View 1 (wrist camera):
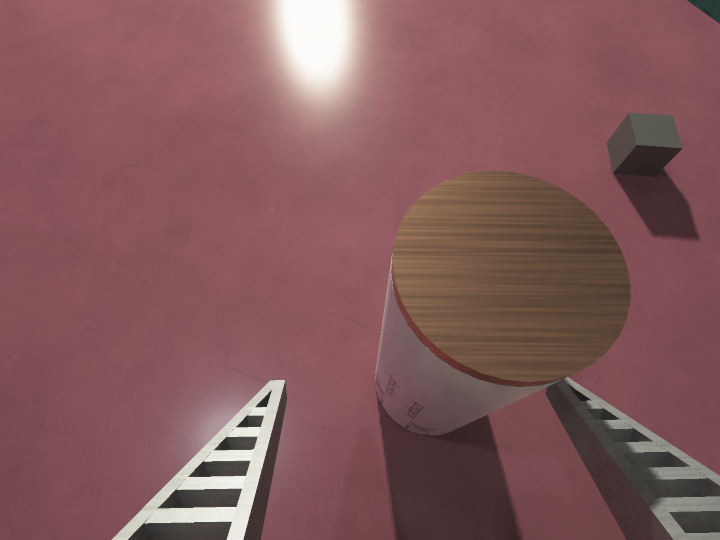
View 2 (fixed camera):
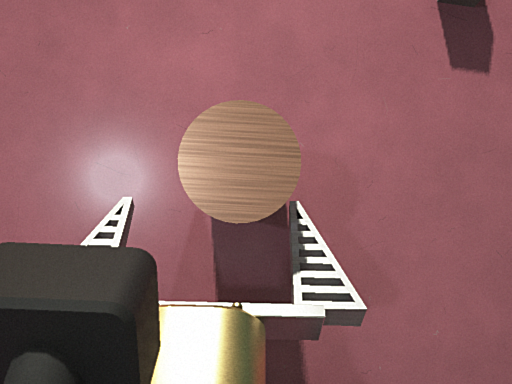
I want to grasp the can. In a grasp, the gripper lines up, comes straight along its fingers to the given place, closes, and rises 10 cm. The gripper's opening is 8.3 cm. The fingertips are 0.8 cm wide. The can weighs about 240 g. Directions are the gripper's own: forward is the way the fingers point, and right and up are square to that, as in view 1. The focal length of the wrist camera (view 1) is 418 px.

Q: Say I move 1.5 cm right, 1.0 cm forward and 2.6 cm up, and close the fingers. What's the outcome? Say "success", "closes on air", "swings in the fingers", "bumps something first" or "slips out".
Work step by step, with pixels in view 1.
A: Open fingertips: (332, 301) and (595, 297)
Their height above the table: 9.6 cm
Way in: clear.
The fingers overlap it by 4.6 cm from their tips.
Width at the pads: 5.2 cm
Once gripped, the pads press on it head-on.
Weight: about 240 g
Center of mass: (451, 344)
The pads can hold that.
Answer: success

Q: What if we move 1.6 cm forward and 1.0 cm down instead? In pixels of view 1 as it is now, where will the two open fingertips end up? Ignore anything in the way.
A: (295, 381) and (524, 377)
